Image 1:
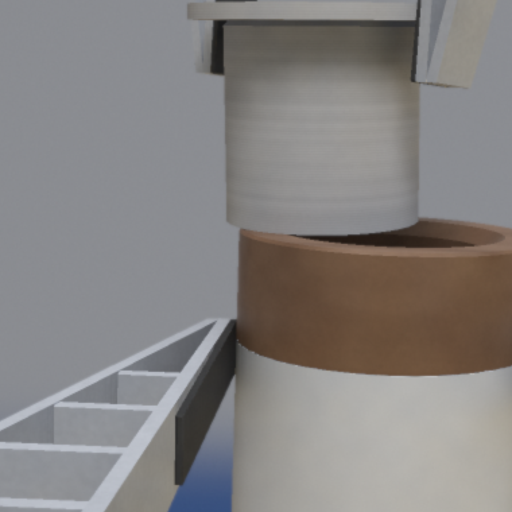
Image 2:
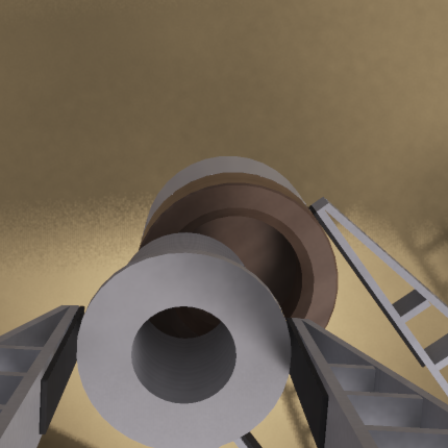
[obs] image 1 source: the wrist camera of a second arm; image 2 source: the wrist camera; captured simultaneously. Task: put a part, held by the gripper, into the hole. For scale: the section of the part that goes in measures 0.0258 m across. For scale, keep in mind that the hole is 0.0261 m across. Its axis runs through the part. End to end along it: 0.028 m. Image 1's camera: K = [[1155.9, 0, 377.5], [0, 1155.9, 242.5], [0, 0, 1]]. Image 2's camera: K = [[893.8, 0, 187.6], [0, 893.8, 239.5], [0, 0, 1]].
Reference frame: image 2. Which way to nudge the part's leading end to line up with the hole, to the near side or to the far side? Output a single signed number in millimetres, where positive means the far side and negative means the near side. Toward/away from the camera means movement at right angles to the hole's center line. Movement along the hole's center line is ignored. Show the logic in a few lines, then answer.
Image 2: leading end at (185, 297), hole at (235, 284)
Image 1: leading end at (322, 218), hole at (390, 231)
Let g be the gap along the axis, d the offset away from image 2's camera, and s the offset to the right in image 2
s ≈ -9.8 mm
In image 2 it looks 0.8 mm out along the axis: 0.27 g + 0.96 d + 0.1 s = 0.8
In image 1 it looks 1.3 mm out along the axis: 0.99 g - 0.1 d - 0.06 s = 1.3
Solving: g = 0.9 mm, d = 1.6 mm
Final answer: -1.6
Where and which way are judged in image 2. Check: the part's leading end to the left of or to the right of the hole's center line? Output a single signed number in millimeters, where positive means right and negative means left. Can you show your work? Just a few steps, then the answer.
Leading end at (185, 297), hole at (235, 284)
Gap along the axis ≈ 0.9 mm
Pushed straight in, it lands at (185, 295)
Its miss has a component of 50.7 px left
Scale that way ≈ 5.2 px/mm
Offset = 50.7 / 5.2 = 9.8 mm
Final answer: -9.8
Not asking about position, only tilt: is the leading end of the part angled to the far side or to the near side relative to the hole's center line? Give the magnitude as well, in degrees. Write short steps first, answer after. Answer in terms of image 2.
Leading end at (185, 297)
20 mm back along its center line: (184, 336)
If it were straight, that would be at (184, 329)
The difference has a component of 6.8 px to the far side
At about 5.61 px/mm, that's 6.8 / 5.61 = 1.2 mm
Its rear end leans asin(1.2 / 20) = 3° that way, so its leading end points to the near side
Final answer: near side, 3°
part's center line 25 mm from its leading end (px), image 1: (322, 29)
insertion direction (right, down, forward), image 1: [-0.04, 0.99, 0.13]
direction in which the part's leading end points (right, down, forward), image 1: [-0.01, 0.98, 0.18]
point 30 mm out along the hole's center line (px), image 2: (244, 334)
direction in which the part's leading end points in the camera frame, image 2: [0.01, -0.27, 0.96]
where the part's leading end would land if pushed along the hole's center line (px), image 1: (322, 225)
